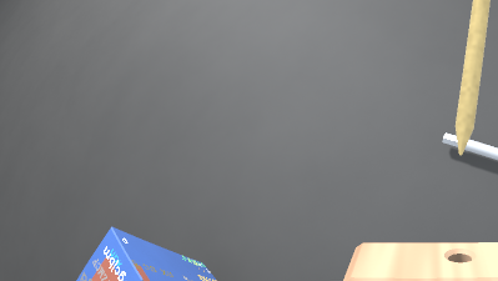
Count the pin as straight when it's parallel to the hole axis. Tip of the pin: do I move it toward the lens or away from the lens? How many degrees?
Away from the lens, 19°
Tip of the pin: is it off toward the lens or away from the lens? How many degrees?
Toward the lens, 19°
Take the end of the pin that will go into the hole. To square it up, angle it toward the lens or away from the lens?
Away from the lens
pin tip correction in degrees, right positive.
7
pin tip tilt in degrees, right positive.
-7
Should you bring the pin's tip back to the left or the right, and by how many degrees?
The right, 7°
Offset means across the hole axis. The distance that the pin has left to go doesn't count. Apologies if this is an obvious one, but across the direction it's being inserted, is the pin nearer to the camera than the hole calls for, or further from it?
further
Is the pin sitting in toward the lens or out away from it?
out
